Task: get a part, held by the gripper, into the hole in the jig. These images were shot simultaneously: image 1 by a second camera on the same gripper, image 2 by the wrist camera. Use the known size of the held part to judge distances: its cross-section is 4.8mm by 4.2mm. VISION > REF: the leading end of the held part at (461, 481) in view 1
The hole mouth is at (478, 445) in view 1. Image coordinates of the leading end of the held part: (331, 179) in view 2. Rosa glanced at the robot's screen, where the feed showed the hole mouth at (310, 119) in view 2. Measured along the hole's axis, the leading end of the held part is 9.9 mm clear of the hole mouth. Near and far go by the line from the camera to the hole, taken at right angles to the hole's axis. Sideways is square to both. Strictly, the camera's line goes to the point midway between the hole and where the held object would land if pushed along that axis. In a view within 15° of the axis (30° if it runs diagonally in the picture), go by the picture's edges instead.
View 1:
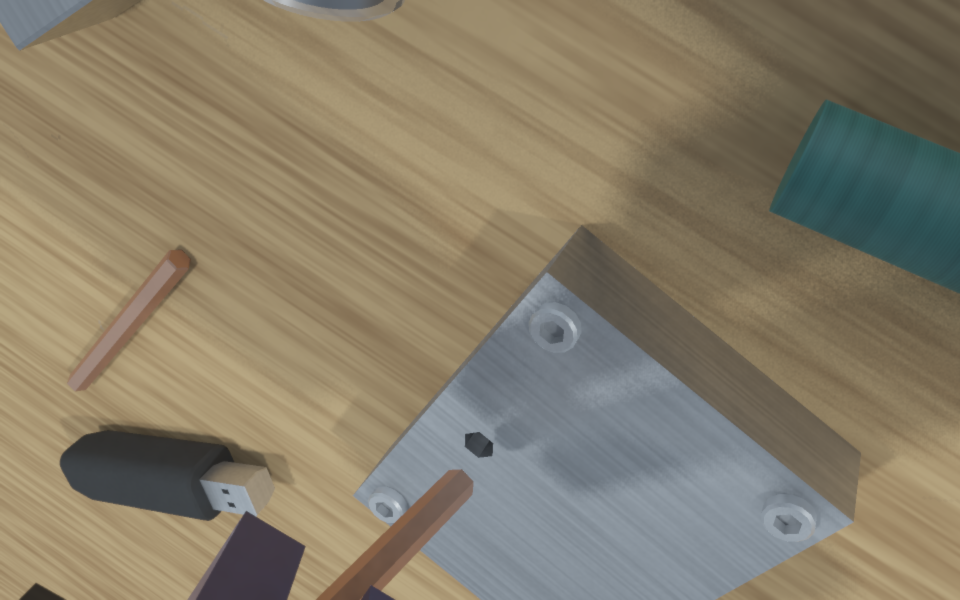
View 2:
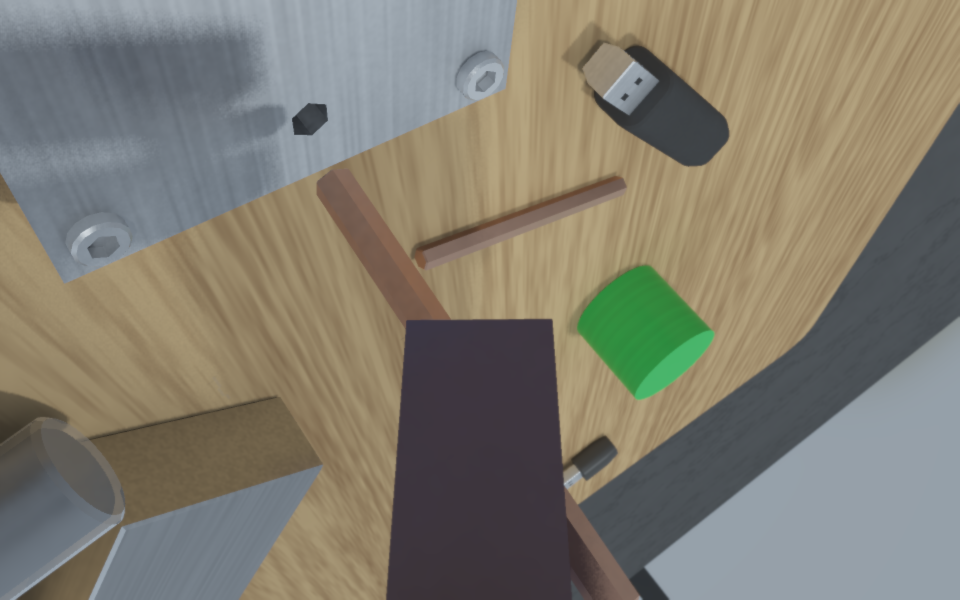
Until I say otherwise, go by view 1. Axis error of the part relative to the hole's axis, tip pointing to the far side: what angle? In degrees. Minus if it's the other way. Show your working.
Tip at (461, 481)
20 mm back along its center line: (374, 569)
If it were straight, that would be at (393, 588)
The difference has a component of 2.6 px to the near side
At about 4.51 px/mm, that's 2.6 / 4.51 = 0.6 mm
Its tail end leans asin(0.6 / 20) = 2° that way, so its tip points to the far side
Answer: 2
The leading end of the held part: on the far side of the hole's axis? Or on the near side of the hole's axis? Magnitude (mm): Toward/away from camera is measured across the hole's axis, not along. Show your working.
View 1: tip at (461, 481), hole at (478, 445)
View 2: tip at (331, 179), hole at (310, 119)
Let g be the gap along the axis, d the offset away from view 1's camera, and s the offset to the right in view 1
s ≈ 0.8 mm
In view 1 it looks 5.5 mm out along the axis: 0.74 g + 0.67 d = 5.5
In view 2 it looks -2.4 mm across the axis (right is positive): 0.97 d + 0.24 s = -2.4
Solving: g = 9.9 mm, d = -2.7 mm
Answer: 2.7 mm to the near side
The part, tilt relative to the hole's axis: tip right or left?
right
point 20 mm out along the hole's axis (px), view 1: (418, 538)
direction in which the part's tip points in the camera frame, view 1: [0.52, -0.39, 0.76]
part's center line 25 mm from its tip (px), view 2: (448, 355)
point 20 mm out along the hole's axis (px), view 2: (398, 230)
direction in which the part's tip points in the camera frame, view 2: [-0.55, -0.79, 0.27]
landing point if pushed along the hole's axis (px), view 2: (289, 125)
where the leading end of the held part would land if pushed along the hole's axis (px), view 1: (489, 437)
